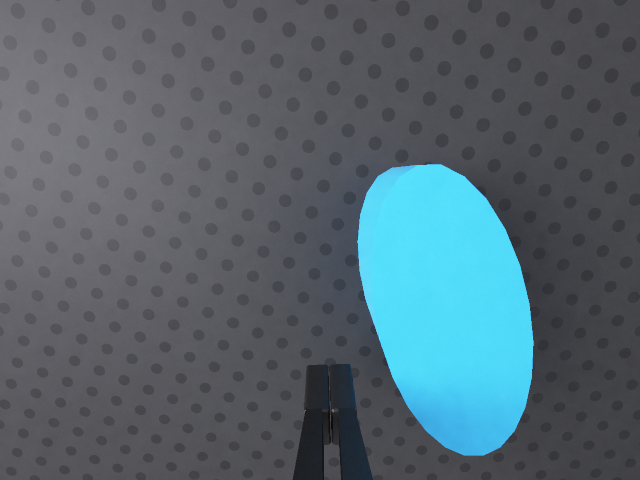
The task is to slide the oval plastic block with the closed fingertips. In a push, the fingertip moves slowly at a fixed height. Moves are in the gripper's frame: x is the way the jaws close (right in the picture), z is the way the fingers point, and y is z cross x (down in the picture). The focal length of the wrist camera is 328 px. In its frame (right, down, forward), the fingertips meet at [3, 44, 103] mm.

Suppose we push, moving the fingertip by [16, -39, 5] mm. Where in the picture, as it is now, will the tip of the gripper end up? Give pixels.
[381, 258]

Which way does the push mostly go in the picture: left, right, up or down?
up

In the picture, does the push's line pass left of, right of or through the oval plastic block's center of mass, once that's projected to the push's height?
Left of it

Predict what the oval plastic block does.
It slides, and turns clockwise by about 15° (seen from above).
